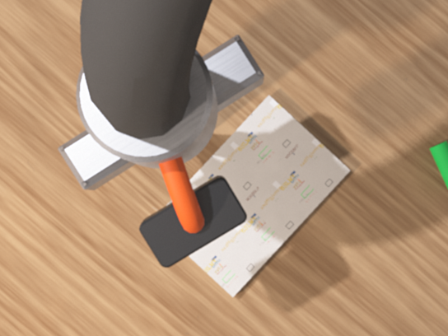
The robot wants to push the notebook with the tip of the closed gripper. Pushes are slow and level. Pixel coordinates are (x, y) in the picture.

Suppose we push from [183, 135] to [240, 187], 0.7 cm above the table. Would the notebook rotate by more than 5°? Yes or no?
No
